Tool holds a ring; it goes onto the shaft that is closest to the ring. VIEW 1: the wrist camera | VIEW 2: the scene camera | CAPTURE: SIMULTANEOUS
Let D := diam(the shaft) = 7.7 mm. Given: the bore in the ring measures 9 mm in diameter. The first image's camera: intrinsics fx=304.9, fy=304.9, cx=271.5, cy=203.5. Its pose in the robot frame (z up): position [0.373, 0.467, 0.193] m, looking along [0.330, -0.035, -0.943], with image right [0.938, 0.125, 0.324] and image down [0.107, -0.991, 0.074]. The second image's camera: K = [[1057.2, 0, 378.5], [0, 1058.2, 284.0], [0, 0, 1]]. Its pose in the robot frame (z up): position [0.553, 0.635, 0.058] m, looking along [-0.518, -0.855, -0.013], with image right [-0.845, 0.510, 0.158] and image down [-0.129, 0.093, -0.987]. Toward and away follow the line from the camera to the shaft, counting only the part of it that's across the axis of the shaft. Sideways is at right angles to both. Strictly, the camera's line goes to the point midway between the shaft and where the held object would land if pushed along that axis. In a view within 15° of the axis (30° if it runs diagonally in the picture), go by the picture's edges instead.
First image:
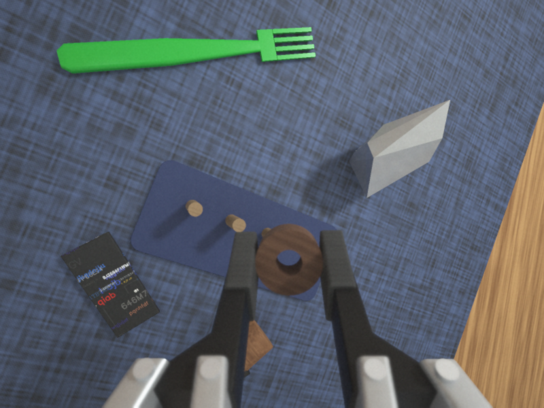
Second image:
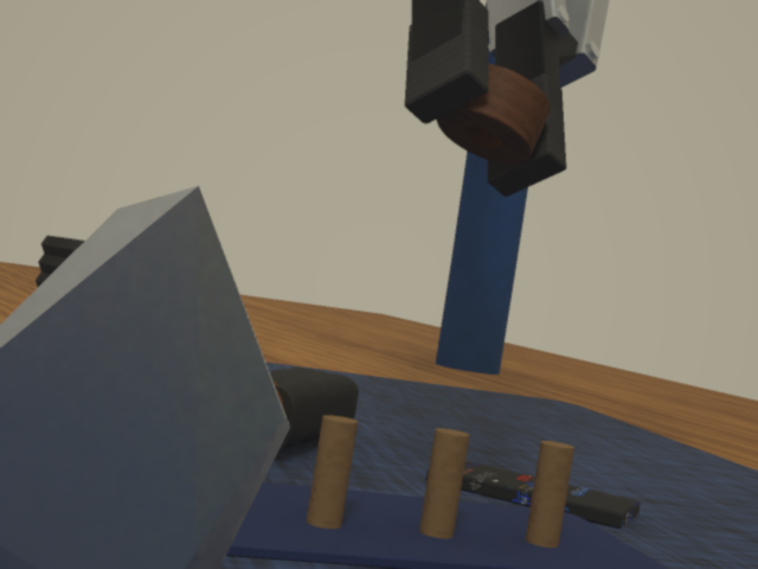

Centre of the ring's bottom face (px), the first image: (288, 253)
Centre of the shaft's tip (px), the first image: (239, 225)
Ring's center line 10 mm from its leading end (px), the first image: (288, 261)
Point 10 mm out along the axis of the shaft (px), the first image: (243, 228)
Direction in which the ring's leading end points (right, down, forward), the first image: [0.05, -0.11, 0.99]
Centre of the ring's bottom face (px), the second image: (482, 137)
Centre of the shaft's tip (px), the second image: (452, 432)
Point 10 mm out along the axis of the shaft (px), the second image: (459, 387)
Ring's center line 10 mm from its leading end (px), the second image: (499, 98)
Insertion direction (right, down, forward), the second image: [-0.16, 0.99, 0.01]
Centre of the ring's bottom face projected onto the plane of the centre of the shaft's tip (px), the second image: (435, 430)
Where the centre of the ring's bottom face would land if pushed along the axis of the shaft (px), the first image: (245, 227)
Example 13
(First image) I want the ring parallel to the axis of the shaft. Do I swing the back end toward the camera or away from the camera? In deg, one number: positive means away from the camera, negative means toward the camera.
+17
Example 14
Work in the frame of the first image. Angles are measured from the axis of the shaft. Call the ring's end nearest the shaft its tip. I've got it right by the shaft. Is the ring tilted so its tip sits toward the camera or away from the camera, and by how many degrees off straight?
Tip away from the camera, 17°
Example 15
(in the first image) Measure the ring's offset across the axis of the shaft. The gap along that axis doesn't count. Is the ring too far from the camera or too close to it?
Too far from the camera, by 4.0 mm.
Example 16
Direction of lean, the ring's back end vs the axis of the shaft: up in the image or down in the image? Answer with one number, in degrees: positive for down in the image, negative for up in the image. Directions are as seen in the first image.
+13
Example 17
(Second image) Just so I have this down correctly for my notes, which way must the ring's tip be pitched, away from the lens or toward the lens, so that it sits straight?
Away
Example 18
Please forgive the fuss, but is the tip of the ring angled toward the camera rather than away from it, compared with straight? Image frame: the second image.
Yes
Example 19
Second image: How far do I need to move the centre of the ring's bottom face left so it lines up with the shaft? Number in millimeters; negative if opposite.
-3.8
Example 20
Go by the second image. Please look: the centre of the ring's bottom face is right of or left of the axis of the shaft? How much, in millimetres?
3.8 mm left
